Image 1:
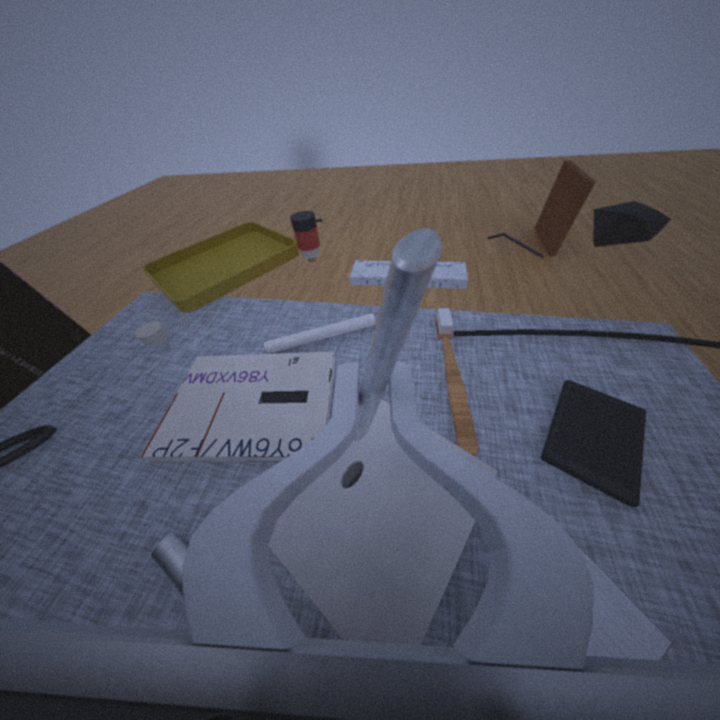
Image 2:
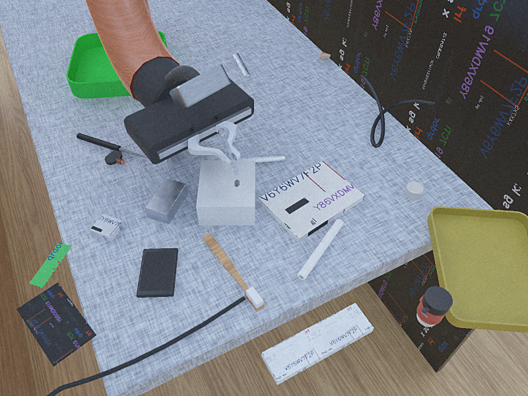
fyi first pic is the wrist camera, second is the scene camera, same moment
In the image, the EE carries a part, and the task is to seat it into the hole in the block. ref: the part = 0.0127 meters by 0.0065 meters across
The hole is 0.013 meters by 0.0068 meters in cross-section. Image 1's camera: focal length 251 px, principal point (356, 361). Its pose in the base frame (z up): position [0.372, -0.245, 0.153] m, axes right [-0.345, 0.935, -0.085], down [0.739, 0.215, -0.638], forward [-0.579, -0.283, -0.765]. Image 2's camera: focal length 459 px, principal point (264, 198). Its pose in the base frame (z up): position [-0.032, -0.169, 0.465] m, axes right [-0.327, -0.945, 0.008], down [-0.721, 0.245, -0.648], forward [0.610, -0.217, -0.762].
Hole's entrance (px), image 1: (352, 474)
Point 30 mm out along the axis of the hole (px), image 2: (235, 166)
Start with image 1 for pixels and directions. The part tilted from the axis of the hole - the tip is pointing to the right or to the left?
Left
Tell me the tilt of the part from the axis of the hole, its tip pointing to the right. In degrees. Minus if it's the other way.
-10
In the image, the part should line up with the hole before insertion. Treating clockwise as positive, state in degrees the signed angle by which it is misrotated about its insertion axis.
-12°
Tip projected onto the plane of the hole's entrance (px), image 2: (237, 188)
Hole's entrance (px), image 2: (236, 182)
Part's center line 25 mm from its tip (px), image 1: (371, 393)
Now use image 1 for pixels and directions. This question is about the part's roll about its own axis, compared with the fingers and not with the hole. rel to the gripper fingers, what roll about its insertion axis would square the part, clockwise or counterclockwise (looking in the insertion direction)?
counterclockwise
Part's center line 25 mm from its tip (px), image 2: (231, 158)
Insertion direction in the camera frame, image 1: [0.08, 0.64, 0.77]
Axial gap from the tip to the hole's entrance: 30.2 mm
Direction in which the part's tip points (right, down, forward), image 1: [-0.11, 0.58, 0.80]
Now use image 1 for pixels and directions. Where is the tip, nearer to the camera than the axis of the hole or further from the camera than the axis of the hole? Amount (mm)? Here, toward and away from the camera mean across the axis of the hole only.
6.8 mm further
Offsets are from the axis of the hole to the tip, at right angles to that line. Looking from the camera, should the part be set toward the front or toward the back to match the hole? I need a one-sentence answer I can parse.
It should be set toward the front.
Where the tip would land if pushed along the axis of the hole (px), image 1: (365, 454)
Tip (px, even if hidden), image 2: (236, 172)
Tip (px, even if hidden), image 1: (360, 425)
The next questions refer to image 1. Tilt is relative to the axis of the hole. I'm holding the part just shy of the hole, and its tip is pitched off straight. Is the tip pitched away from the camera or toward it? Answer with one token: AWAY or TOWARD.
AWAY
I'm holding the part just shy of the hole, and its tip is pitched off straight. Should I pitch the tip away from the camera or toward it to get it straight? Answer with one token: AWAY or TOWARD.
TOWARD
